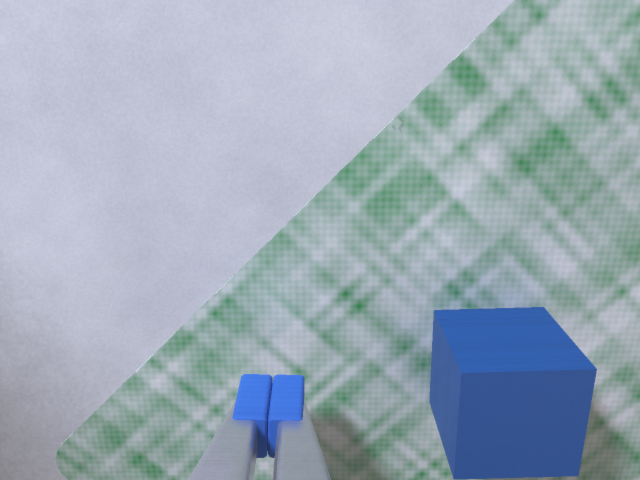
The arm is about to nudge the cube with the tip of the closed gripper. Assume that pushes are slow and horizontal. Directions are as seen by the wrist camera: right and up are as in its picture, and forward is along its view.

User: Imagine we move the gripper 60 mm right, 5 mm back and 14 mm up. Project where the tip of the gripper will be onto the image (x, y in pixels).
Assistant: [488, 345]

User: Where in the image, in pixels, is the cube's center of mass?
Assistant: [501, 387]

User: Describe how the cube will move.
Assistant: It slides, and turns clockwise by about 40° (seen from above).
